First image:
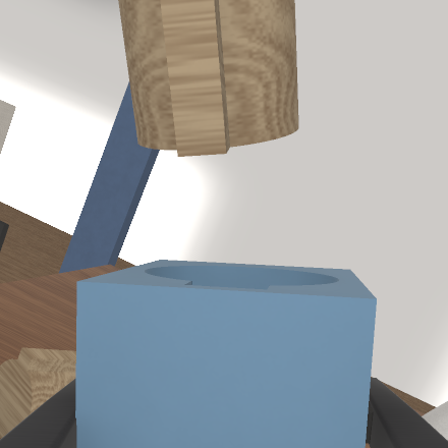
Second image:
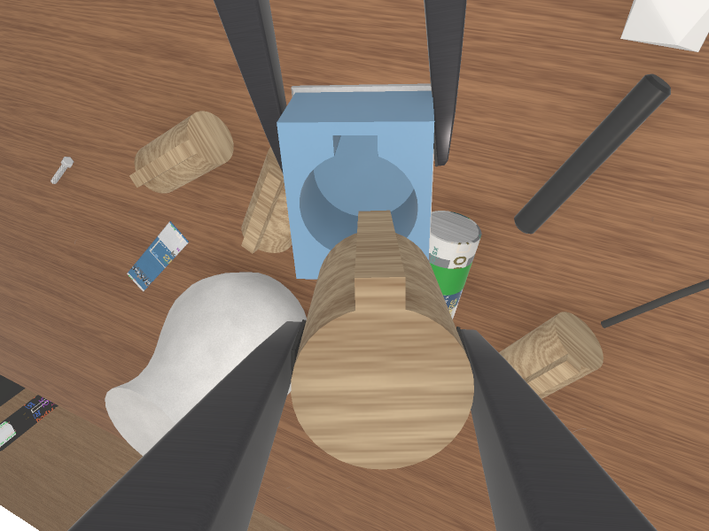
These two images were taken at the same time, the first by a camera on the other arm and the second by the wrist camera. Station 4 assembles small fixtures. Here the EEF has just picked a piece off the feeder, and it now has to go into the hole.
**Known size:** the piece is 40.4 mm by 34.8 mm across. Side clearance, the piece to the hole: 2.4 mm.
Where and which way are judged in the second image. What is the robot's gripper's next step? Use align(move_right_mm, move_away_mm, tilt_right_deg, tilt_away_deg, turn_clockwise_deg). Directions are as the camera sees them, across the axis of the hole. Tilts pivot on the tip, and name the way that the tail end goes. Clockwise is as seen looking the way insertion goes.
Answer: align(-9.1, -9.2, -2, 18, 0)
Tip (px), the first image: (217, 133)
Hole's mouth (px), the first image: (241, 274)
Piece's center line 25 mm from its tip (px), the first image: (207, 5)
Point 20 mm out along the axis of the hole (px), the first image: (246, 174)
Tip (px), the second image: (375, 286)
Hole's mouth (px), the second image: (358, 208)
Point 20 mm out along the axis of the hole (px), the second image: (352, 240)
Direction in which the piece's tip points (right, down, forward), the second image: [0.02, -0.29, 0.96]
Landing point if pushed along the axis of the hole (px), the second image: (381, 235)
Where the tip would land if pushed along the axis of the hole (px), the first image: (212, 268)
